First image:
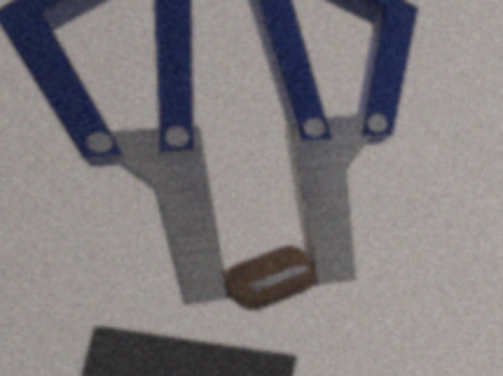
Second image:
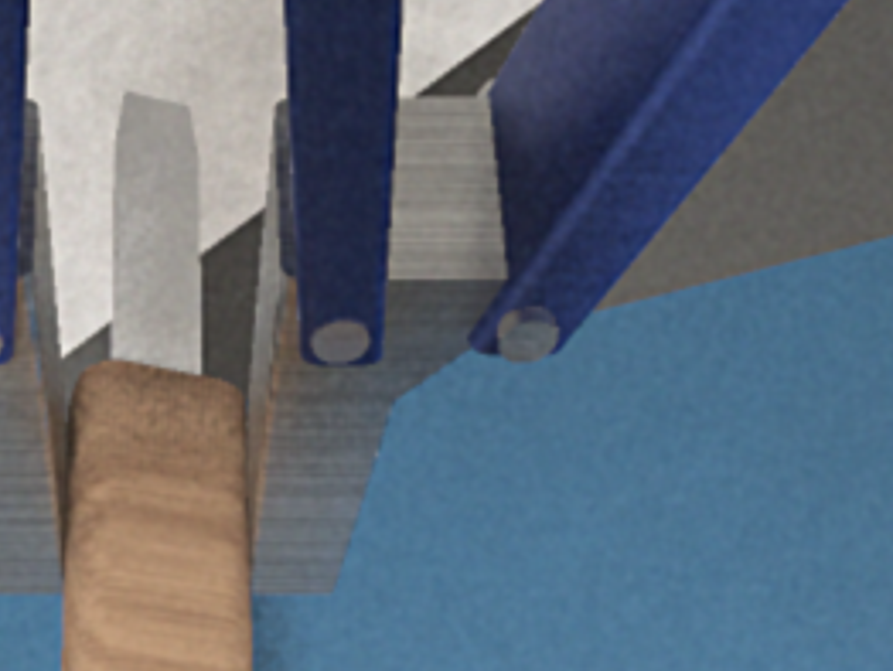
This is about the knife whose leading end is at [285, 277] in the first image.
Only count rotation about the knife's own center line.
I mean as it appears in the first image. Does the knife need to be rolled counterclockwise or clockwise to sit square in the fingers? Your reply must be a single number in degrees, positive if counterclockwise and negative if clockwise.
-15.1
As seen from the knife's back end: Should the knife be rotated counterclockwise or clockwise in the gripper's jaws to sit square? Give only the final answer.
counterclockwise
